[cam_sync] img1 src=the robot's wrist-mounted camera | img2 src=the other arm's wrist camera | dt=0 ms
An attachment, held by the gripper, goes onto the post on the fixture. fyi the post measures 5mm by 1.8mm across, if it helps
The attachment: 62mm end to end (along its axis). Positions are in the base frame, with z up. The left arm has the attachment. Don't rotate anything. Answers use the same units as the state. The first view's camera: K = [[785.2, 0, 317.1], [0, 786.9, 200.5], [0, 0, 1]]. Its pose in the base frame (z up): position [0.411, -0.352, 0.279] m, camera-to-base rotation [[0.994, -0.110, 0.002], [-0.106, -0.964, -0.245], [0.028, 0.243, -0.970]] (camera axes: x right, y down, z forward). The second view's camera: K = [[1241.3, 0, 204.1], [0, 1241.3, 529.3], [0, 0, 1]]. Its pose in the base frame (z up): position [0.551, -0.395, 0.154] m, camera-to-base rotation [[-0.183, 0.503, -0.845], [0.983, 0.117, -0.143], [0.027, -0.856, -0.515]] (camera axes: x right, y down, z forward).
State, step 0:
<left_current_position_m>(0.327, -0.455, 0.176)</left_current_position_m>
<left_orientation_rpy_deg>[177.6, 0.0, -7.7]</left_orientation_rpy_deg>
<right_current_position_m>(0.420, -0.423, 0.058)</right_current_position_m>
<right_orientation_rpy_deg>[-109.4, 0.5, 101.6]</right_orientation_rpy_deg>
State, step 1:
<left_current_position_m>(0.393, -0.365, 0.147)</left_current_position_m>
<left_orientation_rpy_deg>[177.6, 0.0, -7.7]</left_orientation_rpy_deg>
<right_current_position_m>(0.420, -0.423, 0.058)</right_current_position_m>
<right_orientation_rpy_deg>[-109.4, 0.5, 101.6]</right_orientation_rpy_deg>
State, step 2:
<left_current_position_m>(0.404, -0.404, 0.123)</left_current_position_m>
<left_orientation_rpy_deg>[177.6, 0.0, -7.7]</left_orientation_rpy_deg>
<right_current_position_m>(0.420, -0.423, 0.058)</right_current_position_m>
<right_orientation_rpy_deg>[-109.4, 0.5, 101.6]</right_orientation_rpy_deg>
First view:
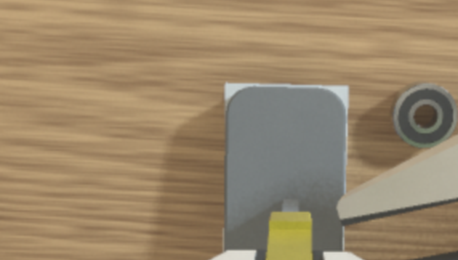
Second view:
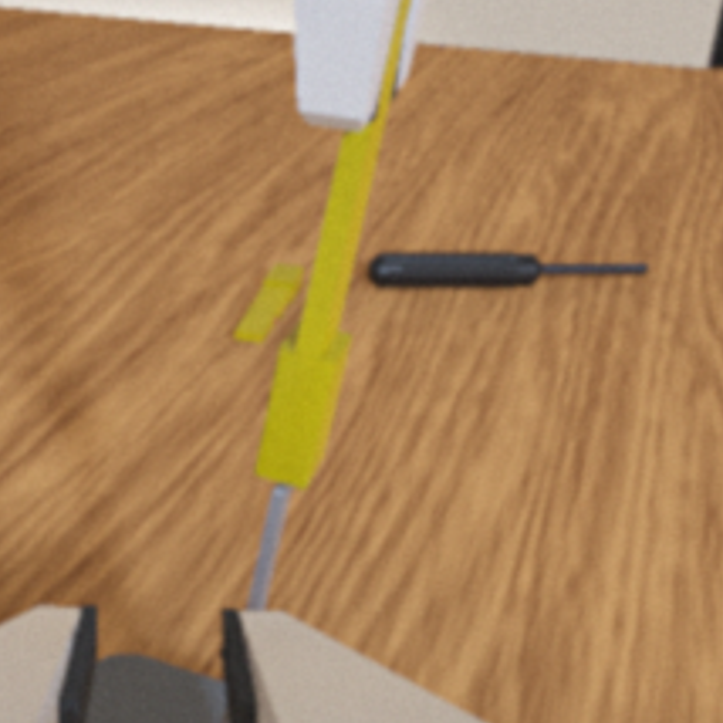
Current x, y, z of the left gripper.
(0.404, -0.404, 0.123)
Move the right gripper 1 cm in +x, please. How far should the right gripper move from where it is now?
(0.010, 0.000, 0.000)
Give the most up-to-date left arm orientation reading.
[177.6, 0.0, -7.7]
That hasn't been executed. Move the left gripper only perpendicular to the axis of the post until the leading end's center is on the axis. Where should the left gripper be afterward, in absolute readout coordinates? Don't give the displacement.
(0.404, -0.404, 0.123)
